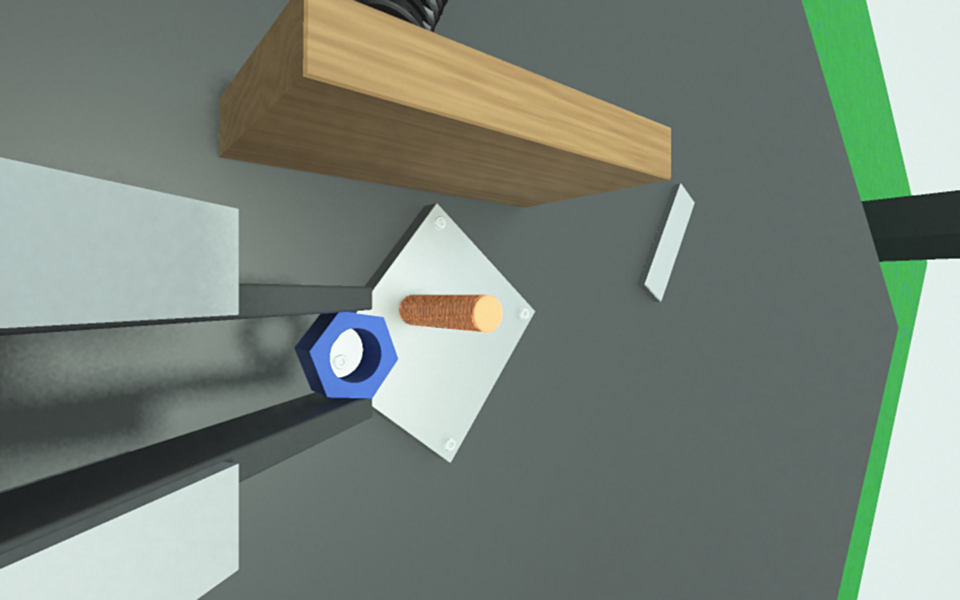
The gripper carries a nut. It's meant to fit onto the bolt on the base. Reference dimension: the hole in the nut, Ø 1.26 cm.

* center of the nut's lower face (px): (338, 351)
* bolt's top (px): (488, 313)
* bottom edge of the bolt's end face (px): (486, 332)
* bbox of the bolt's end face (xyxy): [474, 294, 502, 332]
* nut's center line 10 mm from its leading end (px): (356, 355)
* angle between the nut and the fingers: 55°
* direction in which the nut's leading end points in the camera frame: [-0.62, 0.00, 0.78]
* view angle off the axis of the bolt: 40°
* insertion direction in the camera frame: [-0.62, 0.00, 0.78]

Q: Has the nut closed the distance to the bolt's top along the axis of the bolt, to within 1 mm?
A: yes
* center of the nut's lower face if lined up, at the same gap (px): (489, 313)
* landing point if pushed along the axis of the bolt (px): (338, 351)

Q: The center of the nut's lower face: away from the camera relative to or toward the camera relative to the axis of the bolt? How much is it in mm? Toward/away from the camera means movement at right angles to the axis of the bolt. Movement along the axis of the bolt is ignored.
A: 46.7 mm toward

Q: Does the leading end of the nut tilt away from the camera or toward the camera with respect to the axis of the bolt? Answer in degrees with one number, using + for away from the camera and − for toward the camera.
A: 0

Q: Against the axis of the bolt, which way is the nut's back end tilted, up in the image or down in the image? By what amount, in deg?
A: 0°
